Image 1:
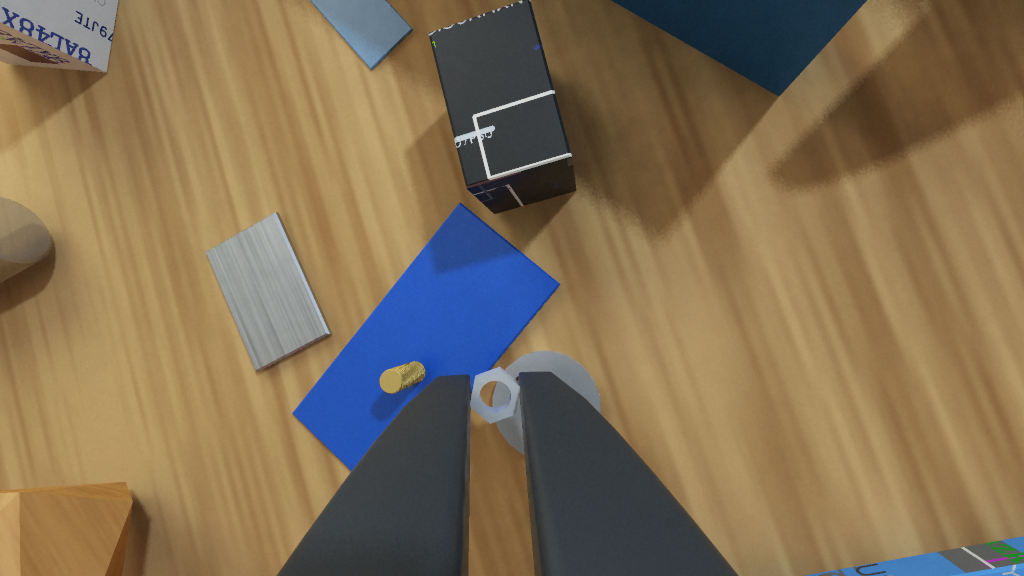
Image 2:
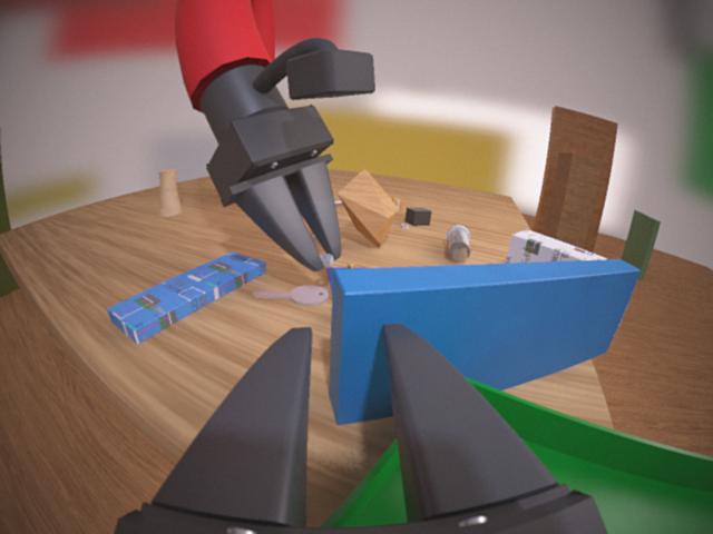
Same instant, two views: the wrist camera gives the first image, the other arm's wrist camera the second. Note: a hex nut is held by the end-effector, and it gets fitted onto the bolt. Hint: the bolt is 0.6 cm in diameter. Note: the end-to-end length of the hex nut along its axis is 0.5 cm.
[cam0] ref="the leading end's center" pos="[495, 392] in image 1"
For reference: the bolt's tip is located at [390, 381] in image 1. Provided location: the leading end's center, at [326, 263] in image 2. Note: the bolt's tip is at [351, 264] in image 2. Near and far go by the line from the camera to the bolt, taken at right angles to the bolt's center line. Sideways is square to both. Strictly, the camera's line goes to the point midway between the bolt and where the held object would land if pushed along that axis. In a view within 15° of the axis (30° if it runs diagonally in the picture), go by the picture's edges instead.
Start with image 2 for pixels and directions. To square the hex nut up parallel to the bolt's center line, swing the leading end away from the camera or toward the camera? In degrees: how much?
toward, 8°

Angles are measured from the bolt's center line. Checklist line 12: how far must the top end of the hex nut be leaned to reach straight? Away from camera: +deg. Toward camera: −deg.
8°

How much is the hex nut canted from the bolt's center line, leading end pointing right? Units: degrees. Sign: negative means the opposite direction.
8

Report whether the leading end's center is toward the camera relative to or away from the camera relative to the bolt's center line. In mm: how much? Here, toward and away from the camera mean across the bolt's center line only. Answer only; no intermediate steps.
toward, 19.6 mm

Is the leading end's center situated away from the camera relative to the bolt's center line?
no

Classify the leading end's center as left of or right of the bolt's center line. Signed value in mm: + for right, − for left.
-18.3

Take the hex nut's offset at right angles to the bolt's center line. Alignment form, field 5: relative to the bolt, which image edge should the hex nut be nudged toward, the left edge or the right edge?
Right edge

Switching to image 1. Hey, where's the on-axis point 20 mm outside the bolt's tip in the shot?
[350, 397]

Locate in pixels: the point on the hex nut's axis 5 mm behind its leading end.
[495, 396]

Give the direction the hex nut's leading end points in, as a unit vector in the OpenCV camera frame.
[-0.04, 0.03, 1.00]

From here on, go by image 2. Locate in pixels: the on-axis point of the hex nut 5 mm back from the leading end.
[325, 257]

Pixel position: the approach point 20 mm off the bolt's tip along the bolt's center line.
[352, 239]

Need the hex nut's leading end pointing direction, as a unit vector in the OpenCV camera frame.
[0.07, 0.85, 0.52]

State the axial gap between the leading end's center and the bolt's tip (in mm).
7.6 mm

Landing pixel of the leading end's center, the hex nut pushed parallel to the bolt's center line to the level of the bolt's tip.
[325, 273]

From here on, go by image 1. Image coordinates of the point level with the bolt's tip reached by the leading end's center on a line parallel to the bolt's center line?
[501, 386]

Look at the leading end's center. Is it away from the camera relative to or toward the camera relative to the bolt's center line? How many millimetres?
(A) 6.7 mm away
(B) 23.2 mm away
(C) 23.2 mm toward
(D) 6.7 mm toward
C
